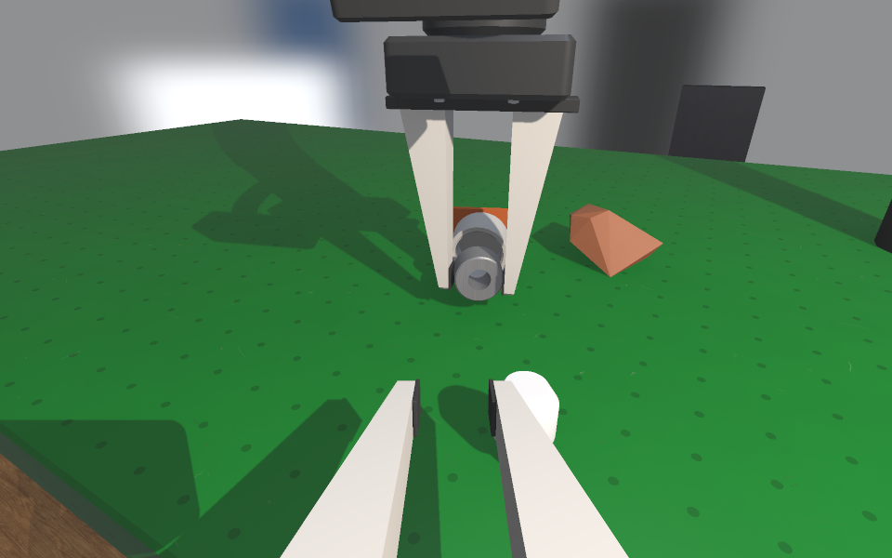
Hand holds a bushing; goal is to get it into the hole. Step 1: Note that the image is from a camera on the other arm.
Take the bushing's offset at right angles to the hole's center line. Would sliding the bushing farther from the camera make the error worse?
Yes

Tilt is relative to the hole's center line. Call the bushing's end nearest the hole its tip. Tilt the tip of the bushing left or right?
Right
